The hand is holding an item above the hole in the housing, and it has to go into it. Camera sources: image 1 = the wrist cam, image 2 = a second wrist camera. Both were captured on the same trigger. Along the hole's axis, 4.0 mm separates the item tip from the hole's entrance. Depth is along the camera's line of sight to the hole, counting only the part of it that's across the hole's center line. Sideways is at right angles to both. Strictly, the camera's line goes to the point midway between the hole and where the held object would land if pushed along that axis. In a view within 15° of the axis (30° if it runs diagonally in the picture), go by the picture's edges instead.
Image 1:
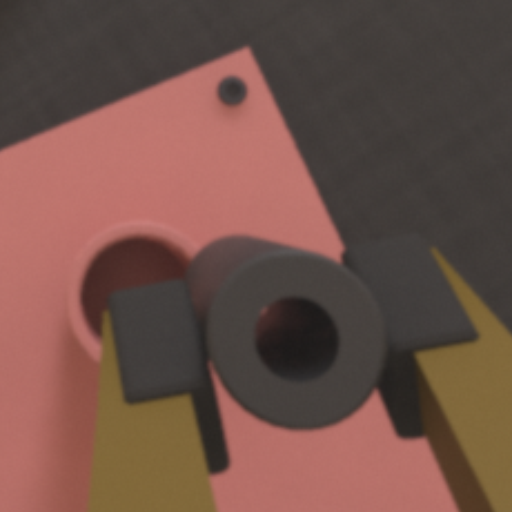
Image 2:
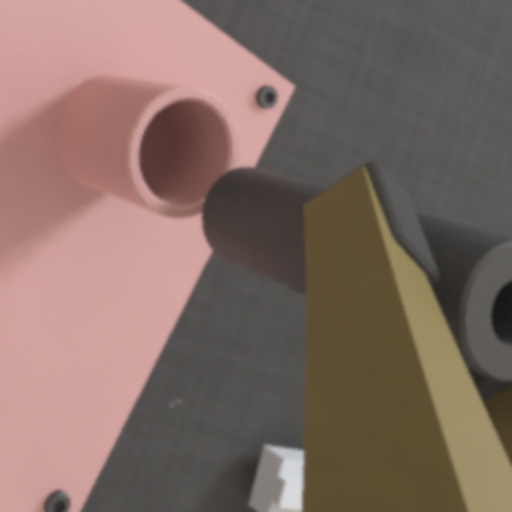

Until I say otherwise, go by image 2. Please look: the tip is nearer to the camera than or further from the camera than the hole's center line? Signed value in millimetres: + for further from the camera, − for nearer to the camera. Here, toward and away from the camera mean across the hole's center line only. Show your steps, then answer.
Tip at x=243, y=214, hole at x=186, y=153
Gap along the axis ≈ 4.0 mm
Pushed straight in, it lands at x=229, y=209
Its miss has a component of 57.1 px further from the camera
Scale that way ≈ 5.23 px/mm
Offset = 57.1 / 5.23 = 10.9 mm
Answer: +10.9
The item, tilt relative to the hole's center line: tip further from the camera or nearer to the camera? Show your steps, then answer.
If it were straight, the item would be seen about 36° from end-on
It's seen about 34° from end-on
Its back end leans 36 - 34 = 2° nearer to the camera, so its tip points further from the camera
Answer: further
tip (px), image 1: x=241, y=294
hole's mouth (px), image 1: x=142, y=300
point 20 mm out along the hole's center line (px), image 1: x=150, y=308
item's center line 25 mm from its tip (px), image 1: x=260, y=309
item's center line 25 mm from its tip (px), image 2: x=340, y=249
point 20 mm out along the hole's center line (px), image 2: x=260, y=173
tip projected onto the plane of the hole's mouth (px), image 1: x=237, y=292
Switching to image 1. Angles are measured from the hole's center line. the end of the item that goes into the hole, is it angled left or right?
right
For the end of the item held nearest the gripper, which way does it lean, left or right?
left
